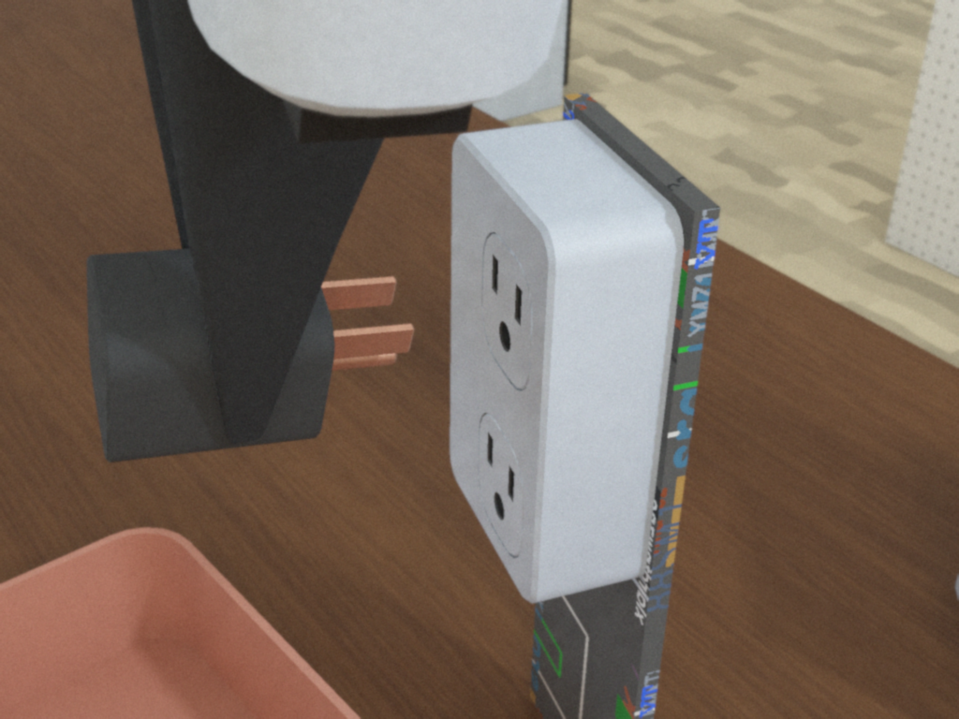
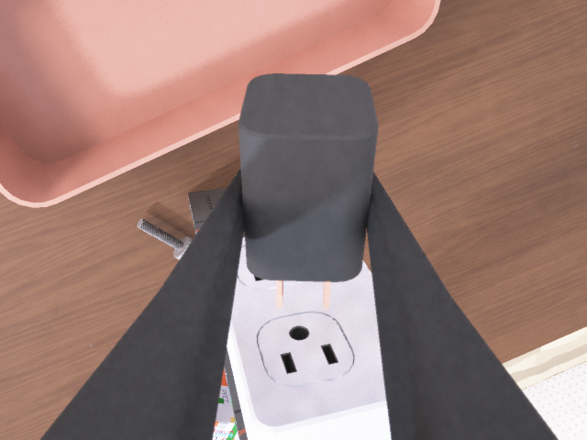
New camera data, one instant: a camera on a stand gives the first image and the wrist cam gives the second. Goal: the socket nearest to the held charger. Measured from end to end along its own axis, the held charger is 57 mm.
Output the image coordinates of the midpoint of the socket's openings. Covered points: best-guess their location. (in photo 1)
(505, 311)
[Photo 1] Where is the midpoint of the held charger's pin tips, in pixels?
(398, 332)
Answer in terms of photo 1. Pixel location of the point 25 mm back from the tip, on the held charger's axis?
(272, 343)
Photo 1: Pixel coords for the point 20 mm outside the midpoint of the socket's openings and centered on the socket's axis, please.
(410, 328)
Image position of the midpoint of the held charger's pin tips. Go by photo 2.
(303, 288)
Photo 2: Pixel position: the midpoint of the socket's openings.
(304, 346)
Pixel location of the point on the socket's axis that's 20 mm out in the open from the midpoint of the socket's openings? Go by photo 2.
(304, 295)
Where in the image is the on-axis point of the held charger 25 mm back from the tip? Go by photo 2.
(305, 217)
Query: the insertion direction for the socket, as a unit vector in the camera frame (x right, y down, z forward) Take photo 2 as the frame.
[0.01, 0.85, 0.52]
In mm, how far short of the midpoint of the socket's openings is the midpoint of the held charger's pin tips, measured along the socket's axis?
22.6 mm
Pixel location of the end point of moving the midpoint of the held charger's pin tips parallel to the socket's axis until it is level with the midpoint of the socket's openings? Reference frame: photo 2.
(303, 345)
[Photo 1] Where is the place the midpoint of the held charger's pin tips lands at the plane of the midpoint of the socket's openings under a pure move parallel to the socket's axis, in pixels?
(505, 313)
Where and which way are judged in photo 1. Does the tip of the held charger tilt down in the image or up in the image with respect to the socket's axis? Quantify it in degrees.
Down, 4°
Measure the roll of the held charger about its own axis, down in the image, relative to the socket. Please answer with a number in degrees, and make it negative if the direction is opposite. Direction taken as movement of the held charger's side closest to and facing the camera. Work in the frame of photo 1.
17
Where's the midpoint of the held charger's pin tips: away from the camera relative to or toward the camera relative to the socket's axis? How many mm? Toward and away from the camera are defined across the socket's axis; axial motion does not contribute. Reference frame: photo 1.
0.0 mm
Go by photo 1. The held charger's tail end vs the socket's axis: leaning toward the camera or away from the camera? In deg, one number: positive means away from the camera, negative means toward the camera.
-3
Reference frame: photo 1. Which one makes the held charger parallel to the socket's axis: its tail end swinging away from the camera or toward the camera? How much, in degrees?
Away, 3°
